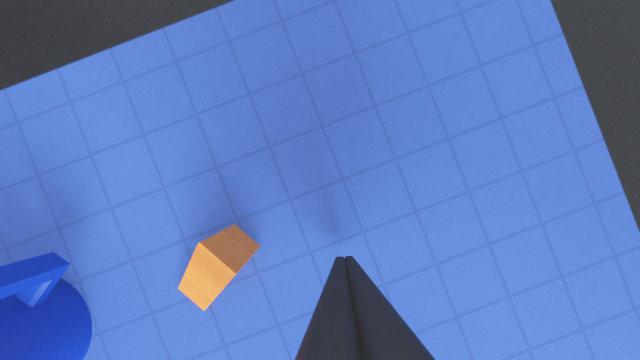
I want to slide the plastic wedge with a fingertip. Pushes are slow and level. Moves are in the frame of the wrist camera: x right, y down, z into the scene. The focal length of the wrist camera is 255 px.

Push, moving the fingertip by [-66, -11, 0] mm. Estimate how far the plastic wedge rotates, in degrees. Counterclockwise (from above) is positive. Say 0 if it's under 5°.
31
